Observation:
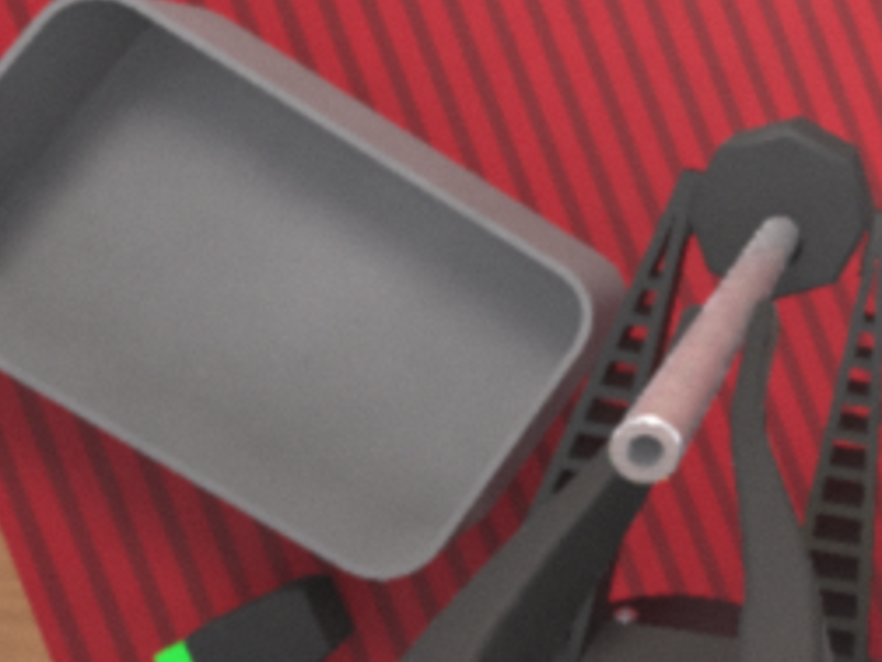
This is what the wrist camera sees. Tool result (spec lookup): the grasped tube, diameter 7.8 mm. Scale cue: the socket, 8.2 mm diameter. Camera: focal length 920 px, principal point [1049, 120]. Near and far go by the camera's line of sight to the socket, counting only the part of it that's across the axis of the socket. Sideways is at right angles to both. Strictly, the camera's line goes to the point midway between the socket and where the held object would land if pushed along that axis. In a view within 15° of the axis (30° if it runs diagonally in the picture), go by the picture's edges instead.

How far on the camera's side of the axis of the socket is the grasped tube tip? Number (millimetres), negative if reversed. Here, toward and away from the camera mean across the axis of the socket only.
+3.0
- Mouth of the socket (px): [780, 247]
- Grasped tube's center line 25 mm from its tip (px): [754, 275]
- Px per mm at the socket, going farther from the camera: 4.7
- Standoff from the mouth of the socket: 3.0 mm
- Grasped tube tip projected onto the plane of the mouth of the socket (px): [781, 231]
